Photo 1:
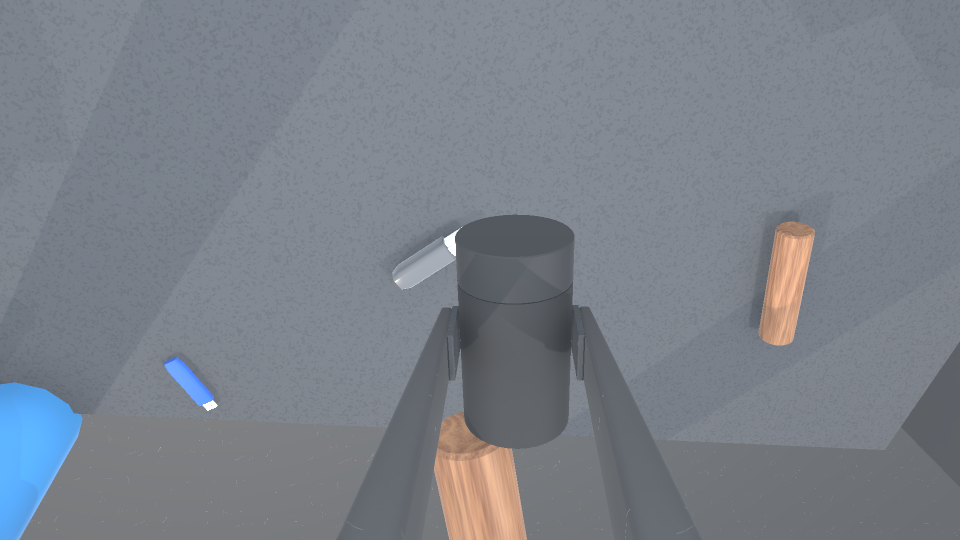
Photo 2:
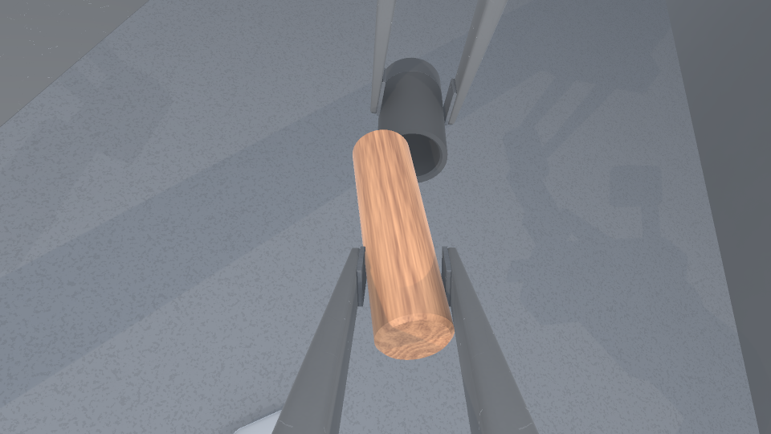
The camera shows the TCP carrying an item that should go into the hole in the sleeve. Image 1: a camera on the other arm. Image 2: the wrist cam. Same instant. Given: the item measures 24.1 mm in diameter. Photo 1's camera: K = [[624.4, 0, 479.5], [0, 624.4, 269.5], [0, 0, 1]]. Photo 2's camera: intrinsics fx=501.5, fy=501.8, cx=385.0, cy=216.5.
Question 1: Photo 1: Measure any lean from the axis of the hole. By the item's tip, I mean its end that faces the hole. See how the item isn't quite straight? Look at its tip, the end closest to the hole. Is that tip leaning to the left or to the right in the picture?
Left

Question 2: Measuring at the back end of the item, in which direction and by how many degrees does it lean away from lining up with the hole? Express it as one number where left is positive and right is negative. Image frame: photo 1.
-7°

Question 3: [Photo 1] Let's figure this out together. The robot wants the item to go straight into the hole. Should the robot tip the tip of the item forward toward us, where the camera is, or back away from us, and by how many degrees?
Forward toward us, 4 degrees.

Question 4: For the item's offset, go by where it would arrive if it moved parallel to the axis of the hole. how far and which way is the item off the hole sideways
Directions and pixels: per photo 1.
14.5 mm left

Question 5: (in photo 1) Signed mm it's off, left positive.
14.5 mm

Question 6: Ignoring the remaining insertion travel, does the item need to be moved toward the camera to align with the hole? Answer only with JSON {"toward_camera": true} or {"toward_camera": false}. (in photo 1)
{"toward_camera": false}

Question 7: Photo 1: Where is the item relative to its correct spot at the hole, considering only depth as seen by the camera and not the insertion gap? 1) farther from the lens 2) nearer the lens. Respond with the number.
2
